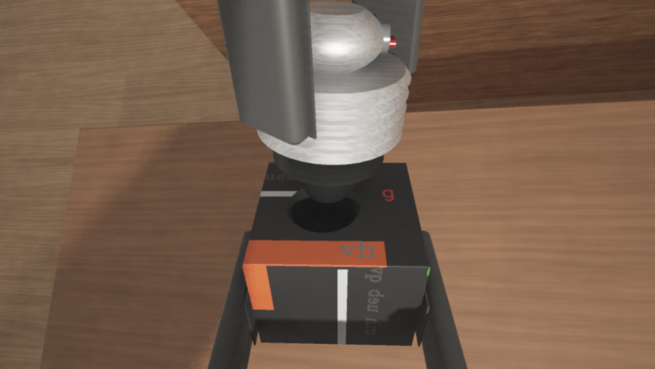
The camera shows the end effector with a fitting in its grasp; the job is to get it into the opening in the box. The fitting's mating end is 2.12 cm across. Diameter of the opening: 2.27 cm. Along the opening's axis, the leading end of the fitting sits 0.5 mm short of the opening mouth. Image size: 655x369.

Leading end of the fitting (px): [327, 189]
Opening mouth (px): [323, 206]
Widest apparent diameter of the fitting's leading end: 43 px
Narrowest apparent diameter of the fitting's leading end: 26 px
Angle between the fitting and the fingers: 3.5°
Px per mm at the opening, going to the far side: 2.0
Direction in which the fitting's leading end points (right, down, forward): [-0.03, 0.80, 0.60]
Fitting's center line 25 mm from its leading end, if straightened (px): [325, 125]
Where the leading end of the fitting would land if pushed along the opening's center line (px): [327, 190]
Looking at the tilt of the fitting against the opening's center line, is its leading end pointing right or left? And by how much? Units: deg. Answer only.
2.7° left
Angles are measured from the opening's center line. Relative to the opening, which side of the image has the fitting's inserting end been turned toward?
Left
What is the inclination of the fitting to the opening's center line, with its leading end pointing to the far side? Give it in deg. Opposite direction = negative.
-1.6
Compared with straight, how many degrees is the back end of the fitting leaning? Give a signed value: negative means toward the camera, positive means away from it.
+1.6°
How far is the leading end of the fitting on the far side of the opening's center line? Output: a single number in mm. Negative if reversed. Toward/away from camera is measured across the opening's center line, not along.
8.3
